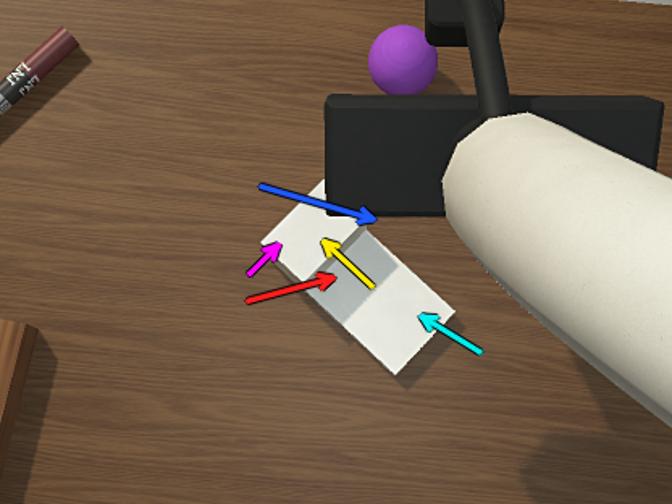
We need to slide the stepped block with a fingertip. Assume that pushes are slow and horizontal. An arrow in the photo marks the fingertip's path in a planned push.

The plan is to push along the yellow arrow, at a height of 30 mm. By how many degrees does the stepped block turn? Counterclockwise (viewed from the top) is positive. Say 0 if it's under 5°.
0
